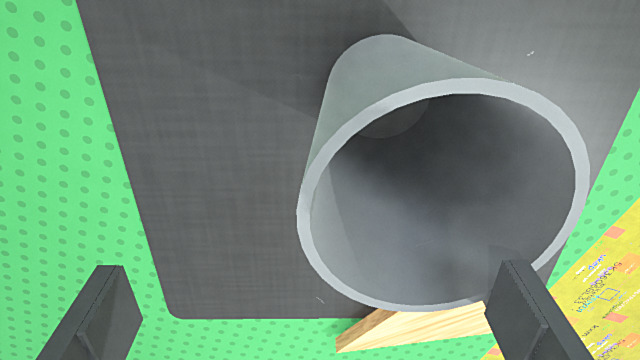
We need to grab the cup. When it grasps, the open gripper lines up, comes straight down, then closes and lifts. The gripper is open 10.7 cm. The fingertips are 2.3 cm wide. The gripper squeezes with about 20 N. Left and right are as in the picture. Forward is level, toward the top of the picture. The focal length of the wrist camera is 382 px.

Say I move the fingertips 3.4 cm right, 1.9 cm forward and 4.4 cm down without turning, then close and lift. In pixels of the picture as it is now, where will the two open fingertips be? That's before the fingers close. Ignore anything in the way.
[259, 161] and [547, 159]

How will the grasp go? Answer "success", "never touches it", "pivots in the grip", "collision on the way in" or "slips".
success
